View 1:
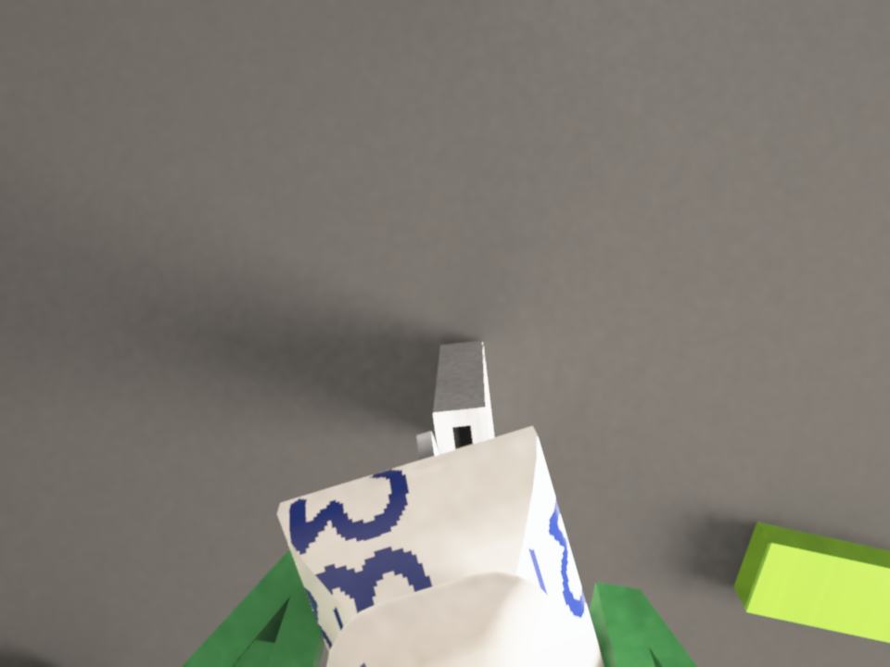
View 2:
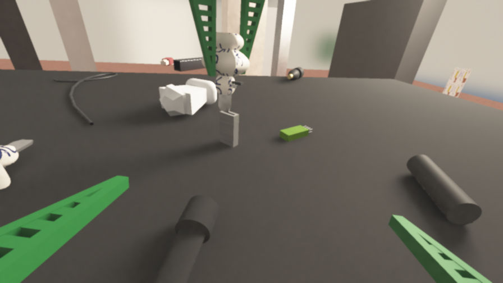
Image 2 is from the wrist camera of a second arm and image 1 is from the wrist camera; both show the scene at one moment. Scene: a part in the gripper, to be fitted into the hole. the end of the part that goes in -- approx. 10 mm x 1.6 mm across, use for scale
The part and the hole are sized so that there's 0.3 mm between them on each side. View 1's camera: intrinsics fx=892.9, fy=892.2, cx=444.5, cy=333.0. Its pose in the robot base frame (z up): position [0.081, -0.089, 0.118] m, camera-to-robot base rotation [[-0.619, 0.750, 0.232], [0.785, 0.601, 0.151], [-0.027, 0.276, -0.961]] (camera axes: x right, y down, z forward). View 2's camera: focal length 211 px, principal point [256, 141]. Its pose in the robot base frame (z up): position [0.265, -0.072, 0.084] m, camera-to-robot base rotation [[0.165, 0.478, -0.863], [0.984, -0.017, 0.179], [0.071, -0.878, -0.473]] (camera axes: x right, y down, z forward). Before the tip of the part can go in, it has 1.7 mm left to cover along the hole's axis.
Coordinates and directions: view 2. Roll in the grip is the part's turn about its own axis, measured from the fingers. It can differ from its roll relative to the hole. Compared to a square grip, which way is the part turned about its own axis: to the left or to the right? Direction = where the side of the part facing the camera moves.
Right
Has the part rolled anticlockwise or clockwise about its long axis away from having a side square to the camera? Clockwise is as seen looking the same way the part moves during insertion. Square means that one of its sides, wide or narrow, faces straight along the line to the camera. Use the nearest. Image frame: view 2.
Clockwise
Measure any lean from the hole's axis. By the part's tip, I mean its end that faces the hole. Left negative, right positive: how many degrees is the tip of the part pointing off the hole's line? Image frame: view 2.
-2°
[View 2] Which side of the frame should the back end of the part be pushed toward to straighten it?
Left
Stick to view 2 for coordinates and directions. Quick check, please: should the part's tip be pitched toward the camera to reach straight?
No
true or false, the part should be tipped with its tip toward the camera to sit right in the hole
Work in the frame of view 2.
false
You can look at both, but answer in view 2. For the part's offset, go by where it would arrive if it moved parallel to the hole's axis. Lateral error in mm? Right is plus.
-3.5 mm
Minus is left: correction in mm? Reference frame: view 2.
3.5 mm
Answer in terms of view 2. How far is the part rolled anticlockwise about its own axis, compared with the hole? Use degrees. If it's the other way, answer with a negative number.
+9
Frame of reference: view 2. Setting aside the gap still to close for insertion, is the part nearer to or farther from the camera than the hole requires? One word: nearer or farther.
nearer
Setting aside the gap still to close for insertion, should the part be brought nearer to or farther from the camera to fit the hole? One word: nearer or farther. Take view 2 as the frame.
farther
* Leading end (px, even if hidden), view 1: [435, 463]
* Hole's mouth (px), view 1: [466, 469]
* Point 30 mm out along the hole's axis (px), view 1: [465, 628]
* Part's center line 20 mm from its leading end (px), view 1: [447, 545]
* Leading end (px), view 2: [224, 111]
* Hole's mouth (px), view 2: [229, 113]
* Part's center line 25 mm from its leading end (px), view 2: [225, 76]
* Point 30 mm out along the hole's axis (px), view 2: [229, 71]
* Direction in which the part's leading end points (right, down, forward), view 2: [-0.09, 0.92, 0.38]
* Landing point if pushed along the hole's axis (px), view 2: [224, 113]
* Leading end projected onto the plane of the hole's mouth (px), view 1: [436, 457]
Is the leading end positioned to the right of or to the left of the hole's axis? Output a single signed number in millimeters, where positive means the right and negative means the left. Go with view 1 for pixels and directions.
-3.5
